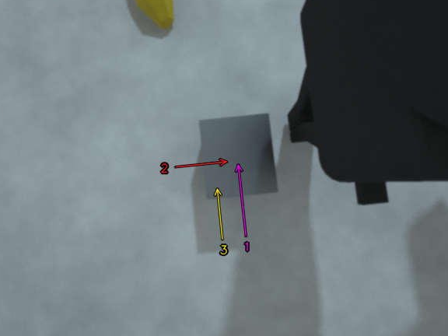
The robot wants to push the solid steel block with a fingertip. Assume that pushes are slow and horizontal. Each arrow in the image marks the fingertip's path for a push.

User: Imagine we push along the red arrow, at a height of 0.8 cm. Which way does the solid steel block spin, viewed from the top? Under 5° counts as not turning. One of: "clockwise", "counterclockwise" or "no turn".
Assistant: no turn
